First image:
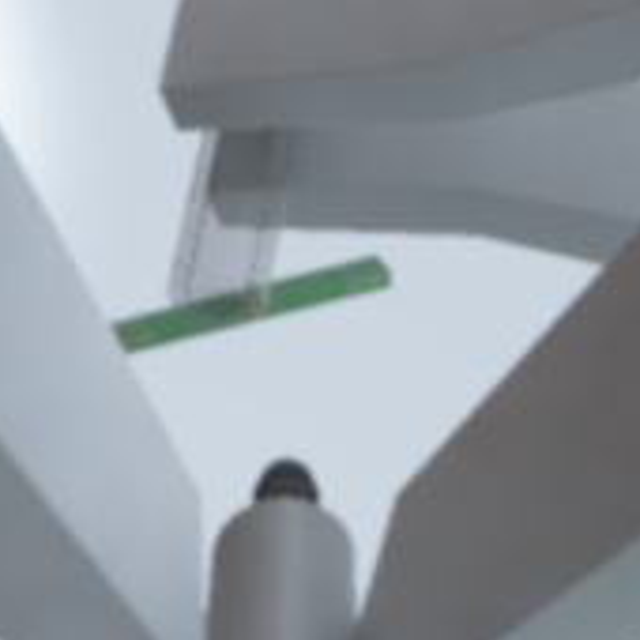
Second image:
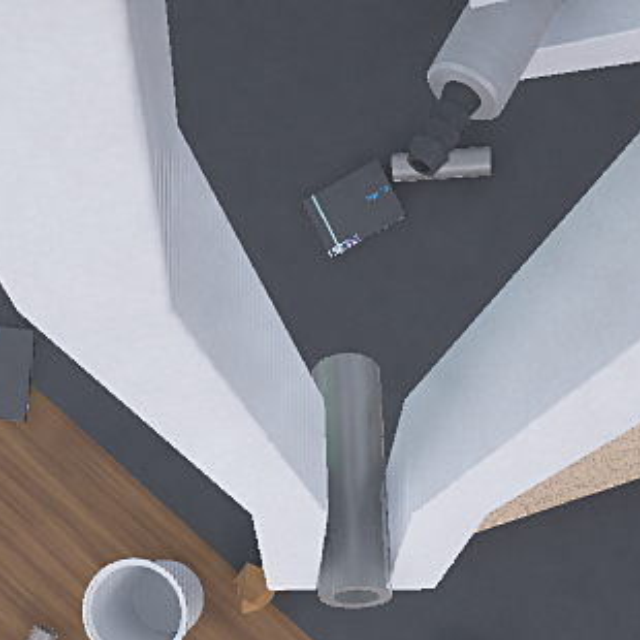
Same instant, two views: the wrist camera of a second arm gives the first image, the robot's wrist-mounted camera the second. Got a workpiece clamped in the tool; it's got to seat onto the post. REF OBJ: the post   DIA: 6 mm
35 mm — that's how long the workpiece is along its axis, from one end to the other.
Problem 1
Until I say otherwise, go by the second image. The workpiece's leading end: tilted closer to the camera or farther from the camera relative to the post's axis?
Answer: Farther

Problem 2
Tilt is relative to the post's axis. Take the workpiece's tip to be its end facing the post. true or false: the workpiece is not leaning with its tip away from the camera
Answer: false
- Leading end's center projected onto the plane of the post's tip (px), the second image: x=443, y=200
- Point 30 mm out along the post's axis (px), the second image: x=318, y=343

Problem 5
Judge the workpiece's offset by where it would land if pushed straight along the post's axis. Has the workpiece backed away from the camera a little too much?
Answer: Yes

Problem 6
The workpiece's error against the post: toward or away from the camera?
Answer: Away
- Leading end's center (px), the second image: x=346, y=369

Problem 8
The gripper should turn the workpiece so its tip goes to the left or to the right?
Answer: So the tip goes to the right.

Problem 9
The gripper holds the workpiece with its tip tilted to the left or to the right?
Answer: The tip is tilted to the left.
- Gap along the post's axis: 30 mm
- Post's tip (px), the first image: x=286, y=481
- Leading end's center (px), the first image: x=214, y=302
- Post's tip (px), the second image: x=421, y=166
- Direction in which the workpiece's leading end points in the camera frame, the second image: [-0.01, -0.93, 0.37]
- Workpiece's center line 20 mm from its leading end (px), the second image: x=351, y=493
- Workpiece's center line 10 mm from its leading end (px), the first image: x=233, y=217
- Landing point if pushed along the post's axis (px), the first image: x=198, y=450
